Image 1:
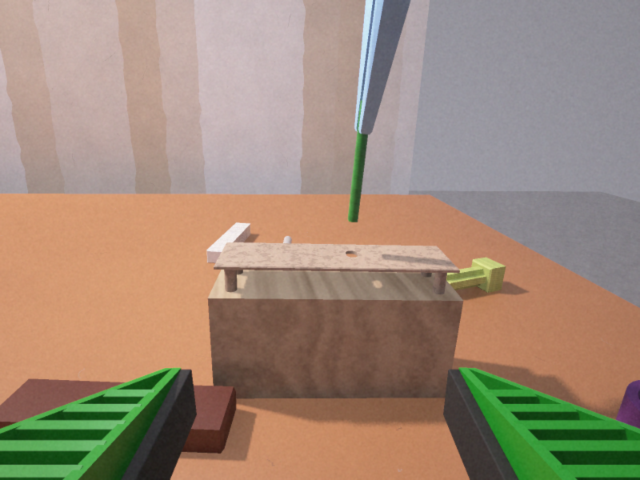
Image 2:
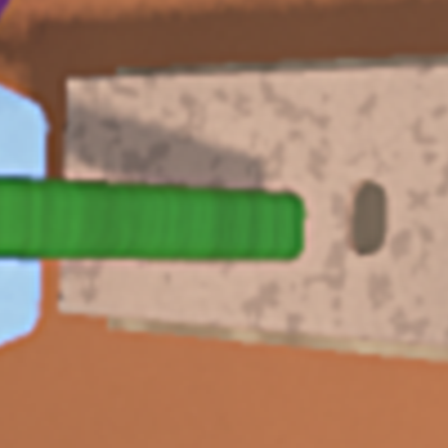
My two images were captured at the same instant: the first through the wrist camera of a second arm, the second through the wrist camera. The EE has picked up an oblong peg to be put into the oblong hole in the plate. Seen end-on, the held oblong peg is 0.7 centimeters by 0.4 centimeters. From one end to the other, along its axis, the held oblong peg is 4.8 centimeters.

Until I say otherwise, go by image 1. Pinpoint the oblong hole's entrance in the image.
(351, 253)

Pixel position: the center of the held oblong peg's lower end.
(352, 220)

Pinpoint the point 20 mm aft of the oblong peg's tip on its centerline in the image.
(358, 173)

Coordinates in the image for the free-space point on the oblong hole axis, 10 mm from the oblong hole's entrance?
(353, 232)

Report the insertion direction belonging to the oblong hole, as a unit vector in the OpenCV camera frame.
[-0.04, 0.95, 0.32]

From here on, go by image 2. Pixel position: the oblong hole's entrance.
(366, 217)

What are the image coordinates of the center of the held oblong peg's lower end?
(288, 226)

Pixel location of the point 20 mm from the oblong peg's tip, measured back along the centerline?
(154, 222)

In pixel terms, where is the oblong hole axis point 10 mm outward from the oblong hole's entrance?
(313, 215)

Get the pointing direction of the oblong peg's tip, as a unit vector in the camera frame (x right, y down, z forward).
[0.73, 0.03, 0.68]

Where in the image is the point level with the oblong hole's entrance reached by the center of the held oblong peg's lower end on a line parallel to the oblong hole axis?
(368, 229)

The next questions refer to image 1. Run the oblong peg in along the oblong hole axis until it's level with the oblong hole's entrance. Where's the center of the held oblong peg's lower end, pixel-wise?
(350, 252)

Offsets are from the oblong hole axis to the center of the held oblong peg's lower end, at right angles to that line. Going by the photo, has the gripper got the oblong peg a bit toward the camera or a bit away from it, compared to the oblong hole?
A bit away from the camera, 1 mm.

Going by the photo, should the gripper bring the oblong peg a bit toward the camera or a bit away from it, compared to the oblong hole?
A bit toward the camera, 1 mm.

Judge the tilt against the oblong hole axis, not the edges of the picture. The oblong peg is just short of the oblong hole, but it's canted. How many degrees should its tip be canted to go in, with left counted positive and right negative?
-2.8°

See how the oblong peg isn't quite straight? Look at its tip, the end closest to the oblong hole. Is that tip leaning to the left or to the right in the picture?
Left
